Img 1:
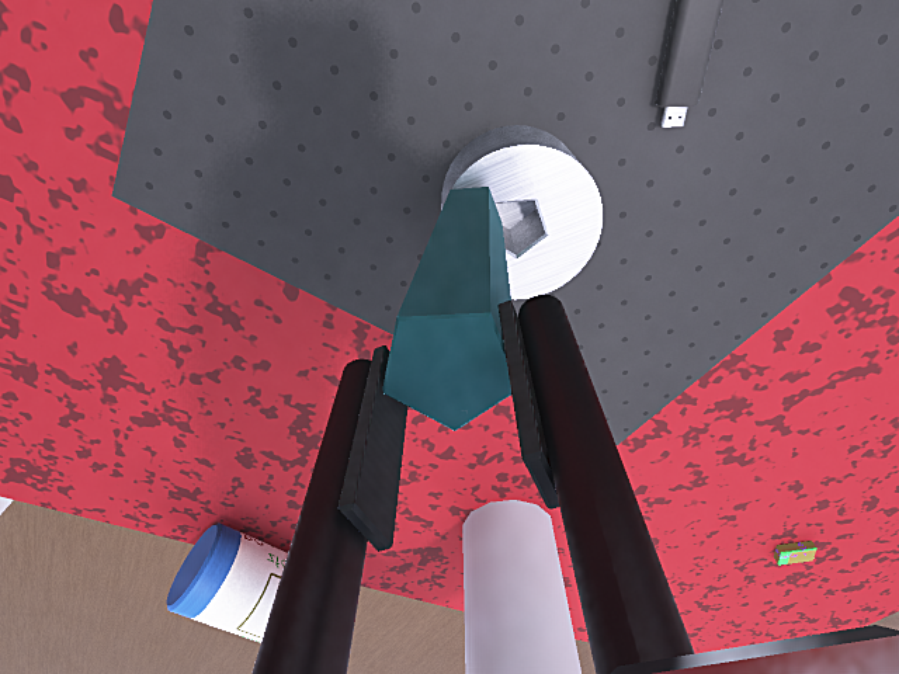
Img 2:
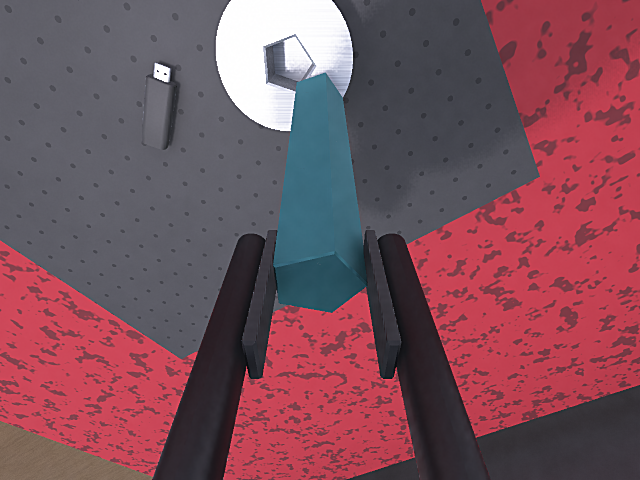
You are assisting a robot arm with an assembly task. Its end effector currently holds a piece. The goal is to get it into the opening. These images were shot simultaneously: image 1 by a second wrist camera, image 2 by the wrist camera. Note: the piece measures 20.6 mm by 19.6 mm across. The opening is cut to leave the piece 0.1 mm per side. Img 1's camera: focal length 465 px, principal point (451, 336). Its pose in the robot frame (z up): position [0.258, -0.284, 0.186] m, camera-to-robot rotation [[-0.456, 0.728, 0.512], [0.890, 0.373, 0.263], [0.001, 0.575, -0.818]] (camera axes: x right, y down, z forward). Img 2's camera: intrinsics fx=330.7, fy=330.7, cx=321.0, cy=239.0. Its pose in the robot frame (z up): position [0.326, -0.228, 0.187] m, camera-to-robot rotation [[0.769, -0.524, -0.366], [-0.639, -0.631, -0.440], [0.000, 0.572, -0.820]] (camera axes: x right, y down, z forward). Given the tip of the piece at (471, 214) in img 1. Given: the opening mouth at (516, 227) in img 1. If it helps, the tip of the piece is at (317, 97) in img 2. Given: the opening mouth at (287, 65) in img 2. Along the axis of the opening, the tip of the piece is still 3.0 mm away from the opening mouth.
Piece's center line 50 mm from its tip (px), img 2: (317, 156)
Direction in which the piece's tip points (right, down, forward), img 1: [0.07, -0.45, 0.89]
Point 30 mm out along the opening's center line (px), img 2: (280, 78)
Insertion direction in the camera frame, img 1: [0.00, -0.58, 0.82]

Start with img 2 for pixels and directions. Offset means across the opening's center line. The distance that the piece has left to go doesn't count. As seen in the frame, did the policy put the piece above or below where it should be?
Below

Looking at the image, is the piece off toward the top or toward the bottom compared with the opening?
It's off toward the bottom of the image.

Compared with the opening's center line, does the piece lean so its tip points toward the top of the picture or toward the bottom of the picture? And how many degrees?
Up, 9°
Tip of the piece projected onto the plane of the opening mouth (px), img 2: (317, 95)
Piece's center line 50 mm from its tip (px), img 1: (464, 259)

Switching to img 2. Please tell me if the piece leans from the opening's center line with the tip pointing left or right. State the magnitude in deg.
0°

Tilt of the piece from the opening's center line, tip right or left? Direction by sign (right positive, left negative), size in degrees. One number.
0
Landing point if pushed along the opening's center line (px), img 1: (470, 211)

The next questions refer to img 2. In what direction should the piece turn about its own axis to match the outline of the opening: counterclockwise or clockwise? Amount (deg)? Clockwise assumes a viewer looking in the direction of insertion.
0°
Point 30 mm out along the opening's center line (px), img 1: (527, 266)

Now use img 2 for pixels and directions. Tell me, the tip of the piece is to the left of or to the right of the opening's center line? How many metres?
Right, 0.0125 m

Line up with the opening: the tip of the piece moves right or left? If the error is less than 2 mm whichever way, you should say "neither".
Left
